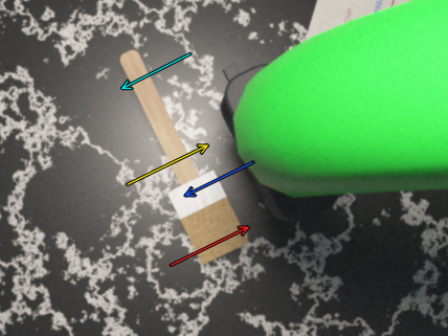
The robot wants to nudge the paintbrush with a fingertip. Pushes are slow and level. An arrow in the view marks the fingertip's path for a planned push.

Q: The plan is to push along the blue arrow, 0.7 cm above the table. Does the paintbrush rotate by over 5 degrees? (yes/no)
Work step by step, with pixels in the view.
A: The push goes from [253, 162] to [185, 195].
In the view, it goes mostly left.
The center of mass is at [186, 174].
The push's line passes below the center of mass.
Pushing left, below the center of mass, turns it clockwise.
Answer: yes
